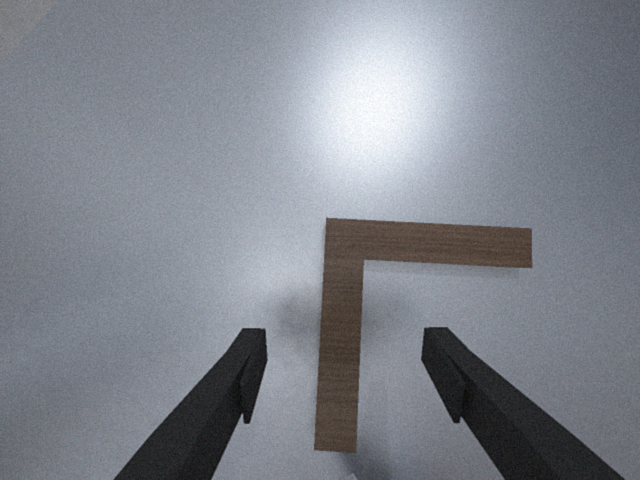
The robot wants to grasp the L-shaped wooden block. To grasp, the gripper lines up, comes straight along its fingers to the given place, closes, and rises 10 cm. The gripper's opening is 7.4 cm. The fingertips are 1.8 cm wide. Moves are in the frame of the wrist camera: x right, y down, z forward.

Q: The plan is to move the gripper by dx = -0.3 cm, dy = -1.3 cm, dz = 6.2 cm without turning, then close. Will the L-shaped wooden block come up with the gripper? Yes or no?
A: Yes

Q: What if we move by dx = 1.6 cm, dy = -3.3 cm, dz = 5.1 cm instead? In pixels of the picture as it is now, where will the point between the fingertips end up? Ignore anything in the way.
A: (361, 265)

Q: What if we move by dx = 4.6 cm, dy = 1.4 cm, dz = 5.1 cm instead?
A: (406, 335)

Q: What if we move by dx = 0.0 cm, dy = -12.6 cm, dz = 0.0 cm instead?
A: (344, 79)

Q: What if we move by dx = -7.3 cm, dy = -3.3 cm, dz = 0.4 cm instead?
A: (195, 273)
